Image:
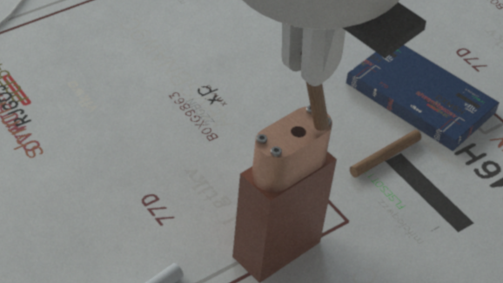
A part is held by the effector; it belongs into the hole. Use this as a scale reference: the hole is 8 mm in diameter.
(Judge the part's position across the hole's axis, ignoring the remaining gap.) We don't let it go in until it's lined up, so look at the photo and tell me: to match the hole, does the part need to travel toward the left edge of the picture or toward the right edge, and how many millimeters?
Toward the left edge, 10.8 mm
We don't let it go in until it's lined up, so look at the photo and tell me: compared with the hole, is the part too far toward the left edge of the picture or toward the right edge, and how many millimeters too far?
Toward the right edge, 10.8 mm
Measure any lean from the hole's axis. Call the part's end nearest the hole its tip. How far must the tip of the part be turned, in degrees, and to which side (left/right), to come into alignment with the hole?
11.7 degrees, left
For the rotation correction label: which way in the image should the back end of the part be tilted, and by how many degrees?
Right, 11.7°
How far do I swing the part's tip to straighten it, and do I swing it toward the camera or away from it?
11.2°, toward the camera
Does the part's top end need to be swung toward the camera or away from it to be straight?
The top end needs to be swung away from the camera.
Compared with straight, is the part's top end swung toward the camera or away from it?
The top end is swung toward the camera.
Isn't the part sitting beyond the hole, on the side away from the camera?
Yes
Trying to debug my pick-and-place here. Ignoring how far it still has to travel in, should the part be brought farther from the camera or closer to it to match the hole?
Closer
